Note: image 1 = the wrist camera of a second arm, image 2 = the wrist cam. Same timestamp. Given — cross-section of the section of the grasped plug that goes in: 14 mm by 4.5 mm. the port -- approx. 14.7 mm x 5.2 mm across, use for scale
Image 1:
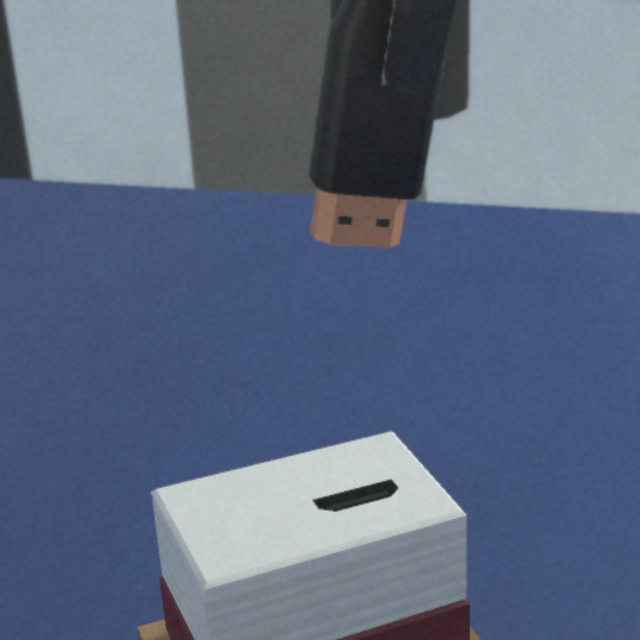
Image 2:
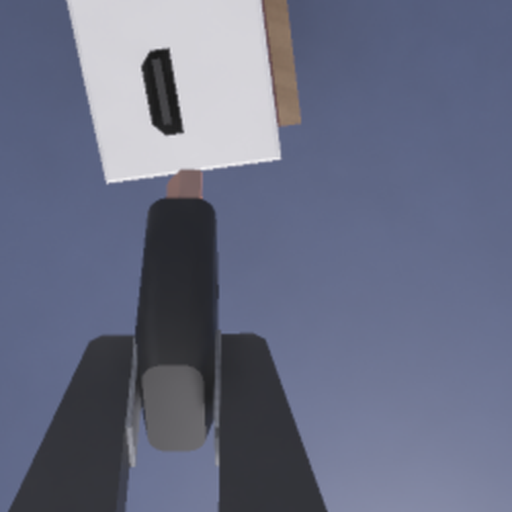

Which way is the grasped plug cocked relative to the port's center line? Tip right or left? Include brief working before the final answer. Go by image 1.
Tip at (356,241)
20 mm back along its center line: (375,120)
If it were straight, that would be at (351,119)
The difference has a component of 24.2 px right
At about 6.6 px/mm, that's 24.2 / 6.6 = 3.7 mm
Its tail end leans asin(3.7 / 20) = 11° that way, so its tip points left
So: Left

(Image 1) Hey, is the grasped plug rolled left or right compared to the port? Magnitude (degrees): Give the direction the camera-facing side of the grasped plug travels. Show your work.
Across its tip, its midline runs from (313,239) to (398,244)
Matched to the port, that would run from (315,241) to (396,242)
So it's rolled about 7° left
So: Left, 7 degrees

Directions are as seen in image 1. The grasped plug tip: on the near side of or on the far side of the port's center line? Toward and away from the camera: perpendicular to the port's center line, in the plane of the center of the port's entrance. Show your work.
Image 1: tip at (356,241), port at (358,496)
Image 2: tip at (186,212), port at (161,93)
Let g be the gap along the axis, d the offset away from image 1's camera, and s the offset to the right in image 1
s ≈ 1.4 mm
In image 1 it looks 40.4 mm out along the axis: 0.84 g + 0.55 d = 40.4
In image 2 it looks 5.9 mm across the axis (right is positive): 1.0 d - 0.03 s = 5.9
Solving: g = 44.2 mm, d = 5.9 mm
So: Far side

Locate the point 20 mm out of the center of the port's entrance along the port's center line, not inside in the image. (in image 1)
(353,394)

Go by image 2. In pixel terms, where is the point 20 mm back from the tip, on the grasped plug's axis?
(180,304)

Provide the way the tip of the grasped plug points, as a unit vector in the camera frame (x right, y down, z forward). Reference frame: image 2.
[-0.01, -0.67, 0.75]

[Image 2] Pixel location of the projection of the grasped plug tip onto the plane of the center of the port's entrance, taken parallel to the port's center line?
(194,109)

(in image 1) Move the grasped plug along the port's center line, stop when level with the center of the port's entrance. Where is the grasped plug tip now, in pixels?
(365,477)

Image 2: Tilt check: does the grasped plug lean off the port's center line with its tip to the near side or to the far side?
Near side

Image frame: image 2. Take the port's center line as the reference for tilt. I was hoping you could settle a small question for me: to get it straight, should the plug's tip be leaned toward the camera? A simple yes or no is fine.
No
